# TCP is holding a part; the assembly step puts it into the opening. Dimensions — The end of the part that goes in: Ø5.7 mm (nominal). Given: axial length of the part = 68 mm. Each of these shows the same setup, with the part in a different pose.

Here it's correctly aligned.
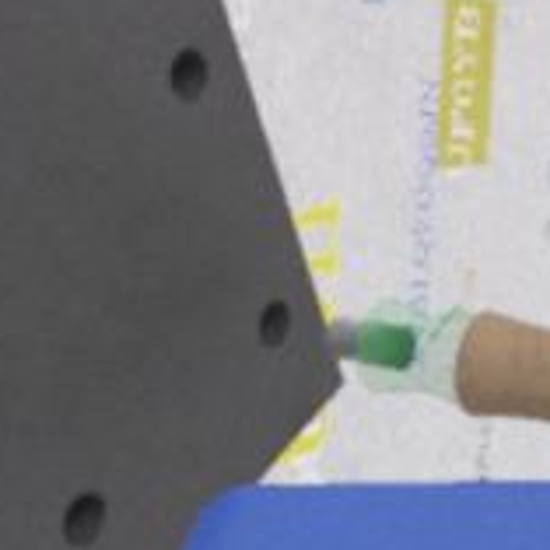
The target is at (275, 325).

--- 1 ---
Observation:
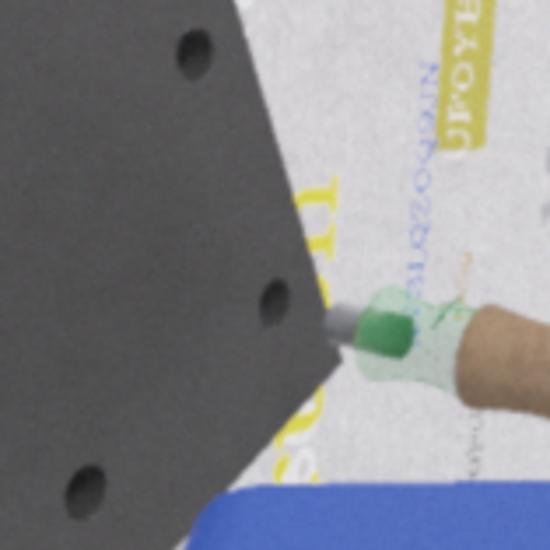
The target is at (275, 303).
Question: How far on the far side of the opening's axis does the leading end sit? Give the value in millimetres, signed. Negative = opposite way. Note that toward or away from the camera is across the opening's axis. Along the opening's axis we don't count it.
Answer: -2
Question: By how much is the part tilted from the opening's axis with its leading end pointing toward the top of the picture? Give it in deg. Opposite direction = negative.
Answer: 1
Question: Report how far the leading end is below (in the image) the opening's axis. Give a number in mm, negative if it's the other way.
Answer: 1
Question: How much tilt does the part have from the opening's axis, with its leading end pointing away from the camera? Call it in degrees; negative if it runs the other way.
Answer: -1
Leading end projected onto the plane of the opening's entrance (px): (265, 308)
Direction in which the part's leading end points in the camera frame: [-0.86, -0.14, 0.49]

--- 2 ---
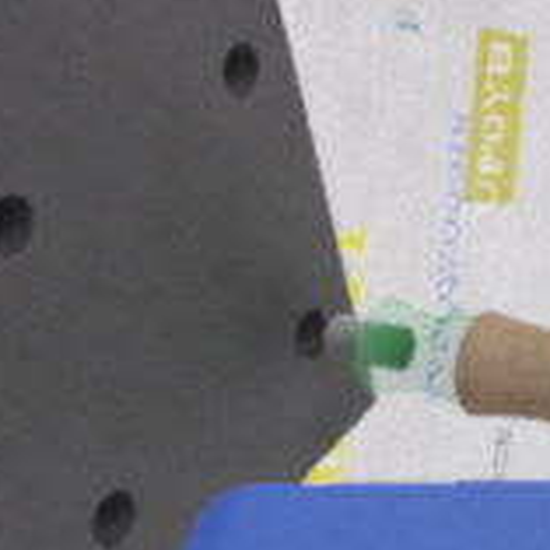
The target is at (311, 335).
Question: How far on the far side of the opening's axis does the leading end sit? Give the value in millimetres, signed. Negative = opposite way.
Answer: 1
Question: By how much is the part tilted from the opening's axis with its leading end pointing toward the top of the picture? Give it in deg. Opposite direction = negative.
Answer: 0
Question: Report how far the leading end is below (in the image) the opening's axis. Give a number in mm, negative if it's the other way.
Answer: 0
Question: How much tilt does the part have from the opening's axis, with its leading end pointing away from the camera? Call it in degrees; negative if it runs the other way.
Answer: 0
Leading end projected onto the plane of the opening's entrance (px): (318, 333)
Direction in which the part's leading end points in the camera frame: [-0.86, -0.09, 0.51]

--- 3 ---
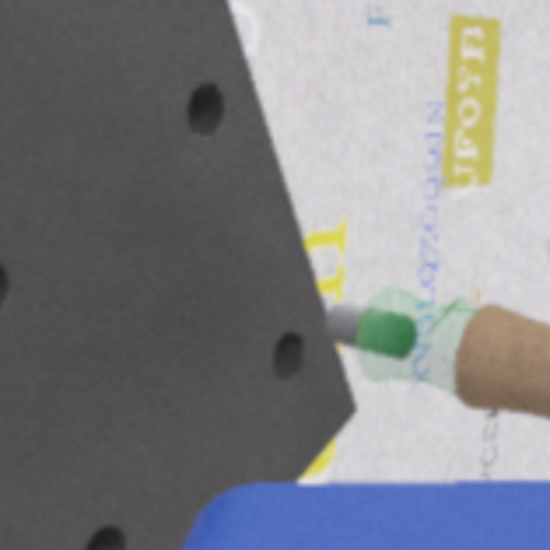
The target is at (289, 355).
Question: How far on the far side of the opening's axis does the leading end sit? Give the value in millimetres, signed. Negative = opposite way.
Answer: -3
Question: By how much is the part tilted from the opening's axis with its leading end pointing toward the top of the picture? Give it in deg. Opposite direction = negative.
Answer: 3
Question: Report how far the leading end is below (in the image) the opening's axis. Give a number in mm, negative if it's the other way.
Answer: -5
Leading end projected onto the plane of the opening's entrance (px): (285, 312)
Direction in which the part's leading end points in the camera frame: [-0.85, -0.14, 0.51]

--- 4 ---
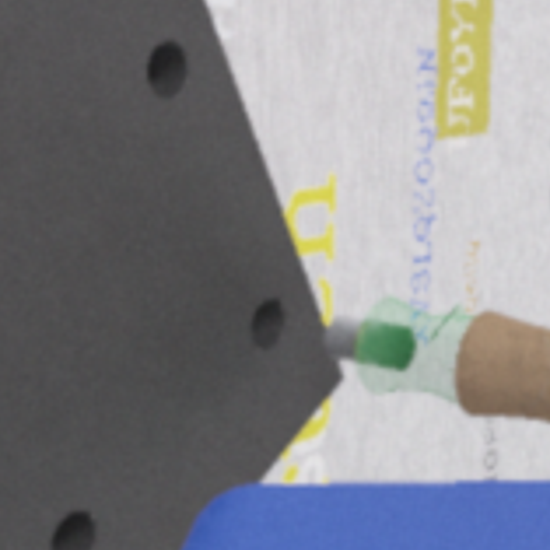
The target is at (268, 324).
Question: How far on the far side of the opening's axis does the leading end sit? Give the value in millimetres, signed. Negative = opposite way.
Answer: 7
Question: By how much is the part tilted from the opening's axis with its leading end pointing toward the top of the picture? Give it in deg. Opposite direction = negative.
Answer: 0
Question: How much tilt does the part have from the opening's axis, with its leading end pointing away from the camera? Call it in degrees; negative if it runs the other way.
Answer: 0
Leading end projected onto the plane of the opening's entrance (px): (301, 330)
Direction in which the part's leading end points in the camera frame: [-0.86, -0.09, 0.51]

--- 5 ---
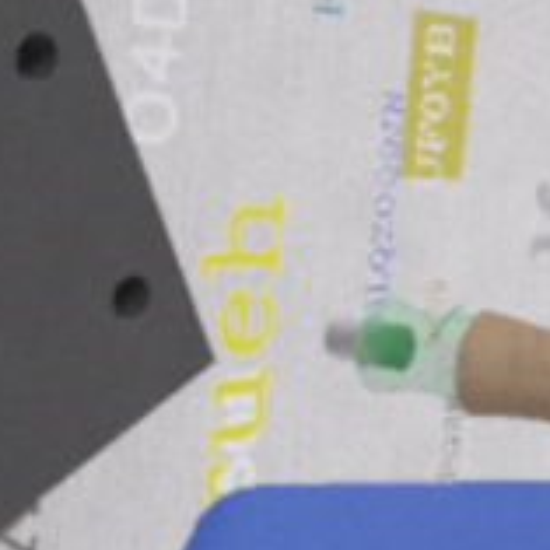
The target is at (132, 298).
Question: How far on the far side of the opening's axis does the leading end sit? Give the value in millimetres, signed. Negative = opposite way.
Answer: 5
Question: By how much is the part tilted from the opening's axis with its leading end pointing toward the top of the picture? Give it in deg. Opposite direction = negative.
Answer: -3
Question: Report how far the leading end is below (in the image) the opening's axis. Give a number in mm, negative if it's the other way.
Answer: -2
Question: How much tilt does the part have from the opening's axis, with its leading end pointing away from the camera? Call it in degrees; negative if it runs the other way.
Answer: -8
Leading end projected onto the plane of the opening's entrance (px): (162, 291)
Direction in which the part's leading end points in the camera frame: [-0.86, -0.09, 0.51]

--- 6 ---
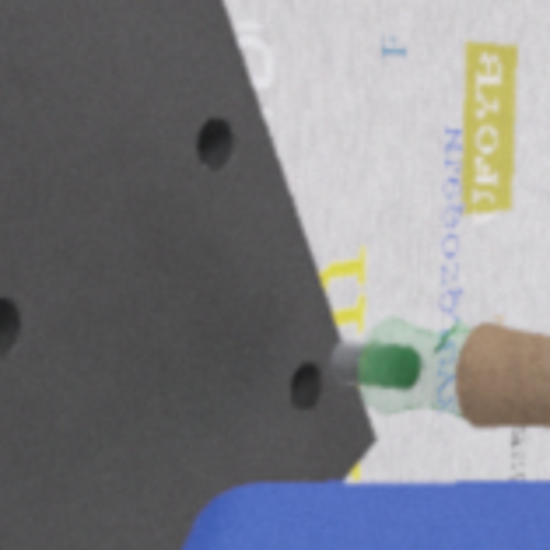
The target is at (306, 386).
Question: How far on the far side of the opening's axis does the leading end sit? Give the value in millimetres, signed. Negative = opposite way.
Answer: -2
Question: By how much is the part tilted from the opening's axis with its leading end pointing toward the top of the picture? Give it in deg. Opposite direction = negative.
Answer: -3
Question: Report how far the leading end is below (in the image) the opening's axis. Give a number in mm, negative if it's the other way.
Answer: -4
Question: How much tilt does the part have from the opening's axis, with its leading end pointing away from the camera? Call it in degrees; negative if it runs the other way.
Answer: 2
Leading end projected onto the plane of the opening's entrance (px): (302, 355)
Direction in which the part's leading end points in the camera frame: [-0.84, -0.01, 0.55]

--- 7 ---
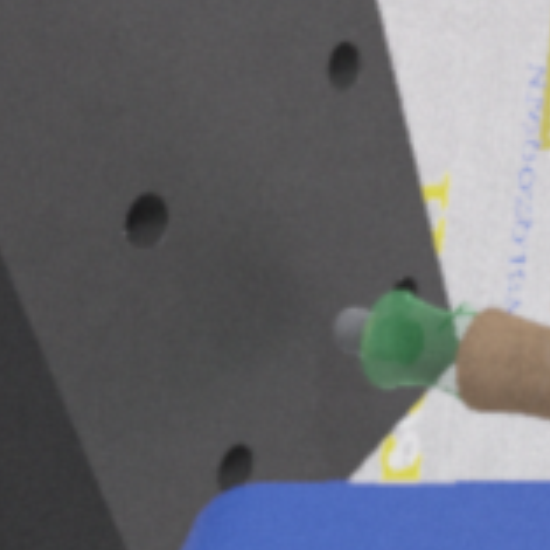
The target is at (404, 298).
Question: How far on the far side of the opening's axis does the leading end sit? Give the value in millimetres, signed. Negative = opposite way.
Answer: -18
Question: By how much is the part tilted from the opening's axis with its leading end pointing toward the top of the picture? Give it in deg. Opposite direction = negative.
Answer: -2
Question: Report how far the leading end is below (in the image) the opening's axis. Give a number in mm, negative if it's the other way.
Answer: 6
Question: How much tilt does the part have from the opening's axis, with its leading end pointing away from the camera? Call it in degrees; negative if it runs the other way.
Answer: 2
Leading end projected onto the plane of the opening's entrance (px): (319, 322)
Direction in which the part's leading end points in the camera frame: [-0.82, -0.11, 0.55]
